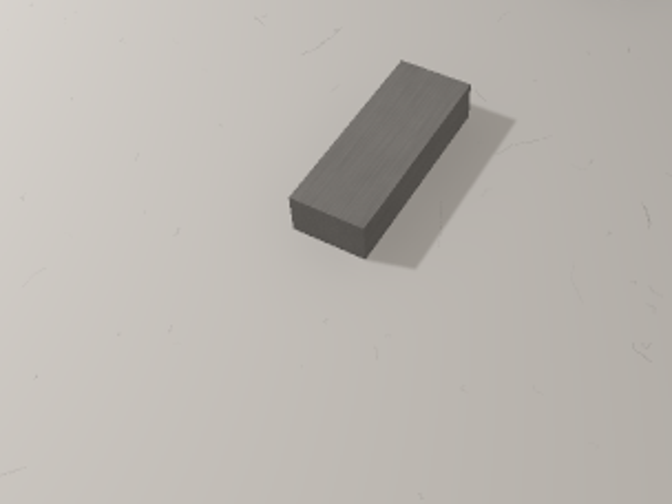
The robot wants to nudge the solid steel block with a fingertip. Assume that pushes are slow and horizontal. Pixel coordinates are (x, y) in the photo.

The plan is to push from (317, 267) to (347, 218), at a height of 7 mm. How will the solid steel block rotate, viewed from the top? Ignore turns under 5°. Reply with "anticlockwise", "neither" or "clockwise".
neither

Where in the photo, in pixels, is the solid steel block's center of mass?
(384, 154)

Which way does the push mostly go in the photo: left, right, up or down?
up
